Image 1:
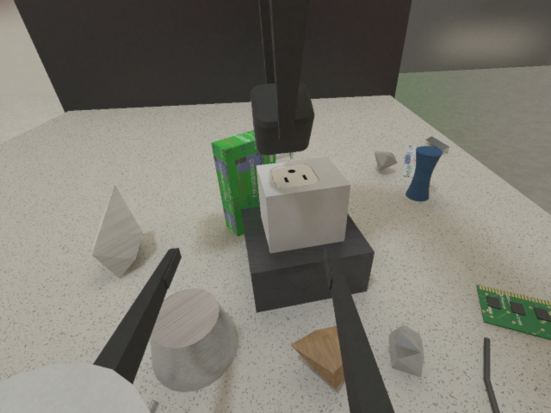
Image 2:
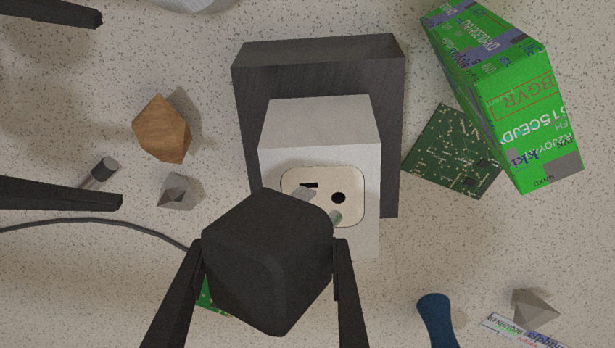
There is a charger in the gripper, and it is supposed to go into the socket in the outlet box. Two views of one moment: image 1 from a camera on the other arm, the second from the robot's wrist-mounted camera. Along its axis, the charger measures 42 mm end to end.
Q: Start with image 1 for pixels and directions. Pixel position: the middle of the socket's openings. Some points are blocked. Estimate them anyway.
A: [293, 175]
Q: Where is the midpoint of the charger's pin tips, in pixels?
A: [279, 150]
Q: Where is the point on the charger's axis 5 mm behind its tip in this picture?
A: [279, 145]
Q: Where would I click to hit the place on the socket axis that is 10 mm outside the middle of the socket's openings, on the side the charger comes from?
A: [293, 161]
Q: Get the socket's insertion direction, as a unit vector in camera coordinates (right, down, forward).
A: [0.05, 0.83, 0.56]
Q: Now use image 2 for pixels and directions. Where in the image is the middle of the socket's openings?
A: [323, 198]
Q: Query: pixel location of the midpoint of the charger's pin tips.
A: [322, 209]
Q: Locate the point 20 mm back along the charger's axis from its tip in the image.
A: [287, 242]
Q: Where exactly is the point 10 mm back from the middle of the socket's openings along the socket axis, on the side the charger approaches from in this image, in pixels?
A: [323, 214]
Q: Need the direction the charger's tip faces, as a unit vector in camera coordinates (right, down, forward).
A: [0.55, -0.44, 0.71]
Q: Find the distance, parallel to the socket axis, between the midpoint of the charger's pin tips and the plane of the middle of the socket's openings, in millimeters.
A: 19 mm
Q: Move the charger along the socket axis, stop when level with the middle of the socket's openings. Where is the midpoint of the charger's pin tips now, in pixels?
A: [321, 178]
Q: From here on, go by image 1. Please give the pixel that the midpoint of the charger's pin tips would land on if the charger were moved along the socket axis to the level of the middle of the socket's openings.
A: [280, 176]
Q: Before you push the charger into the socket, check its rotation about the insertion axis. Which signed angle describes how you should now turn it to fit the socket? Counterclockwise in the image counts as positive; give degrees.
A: +3°
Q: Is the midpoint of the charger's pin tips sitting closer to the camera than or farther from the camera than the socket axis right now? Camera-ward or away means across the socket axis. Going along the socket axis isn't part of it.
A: Closer
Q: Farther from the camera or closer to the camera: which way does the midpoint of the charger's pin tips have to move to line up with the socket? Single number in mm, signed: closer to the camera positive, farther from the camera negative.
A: -2
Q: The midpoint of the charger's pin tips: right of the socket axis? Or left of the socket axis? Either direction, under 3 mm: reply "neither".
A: Left
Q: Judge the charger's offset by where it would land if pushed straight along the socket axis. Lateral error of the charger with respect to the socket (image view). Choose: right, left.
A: Left
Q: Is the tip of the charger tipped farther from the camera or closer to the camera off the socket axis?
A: Farther
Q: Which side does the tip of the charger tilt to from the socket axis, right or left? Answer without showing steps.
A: Left
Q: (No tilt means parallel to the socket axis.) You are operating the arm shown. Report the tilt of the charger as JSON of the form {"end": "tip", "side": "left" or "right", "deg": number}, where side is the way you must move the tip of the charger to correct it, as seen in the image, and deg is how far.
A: {"end": "tip", "side": "right", "deg": 4}
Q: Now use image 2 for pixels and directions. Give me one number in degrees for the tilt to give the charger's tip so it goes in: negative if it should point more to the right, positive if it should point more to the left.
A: +32°
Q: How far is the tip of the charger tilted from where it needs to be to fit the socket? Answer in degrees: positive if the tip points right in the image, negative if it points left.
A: +32°
